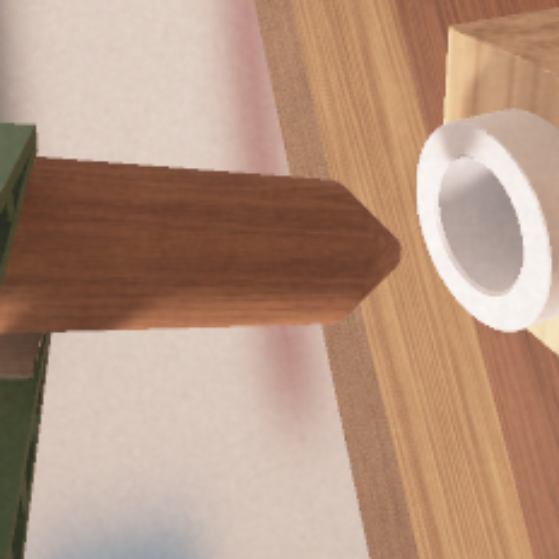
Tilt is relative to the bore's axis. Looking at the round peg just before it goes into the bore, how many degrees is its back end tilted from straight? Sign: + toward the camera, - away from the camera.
+14°
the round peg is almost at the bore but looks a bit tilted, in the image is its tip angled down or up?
its tip is angled down.
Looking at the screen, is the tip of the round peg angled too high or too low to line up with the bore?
Too low
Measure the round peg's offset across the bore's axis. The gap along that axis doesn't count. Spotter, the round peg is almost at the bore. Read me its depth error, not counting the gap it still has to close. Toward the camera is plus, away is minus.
-6 mm
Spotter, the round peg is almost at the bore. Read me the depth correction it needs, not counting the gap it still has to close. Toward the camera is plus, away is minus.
+6 mm
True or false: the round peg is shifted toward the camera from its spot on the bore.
False
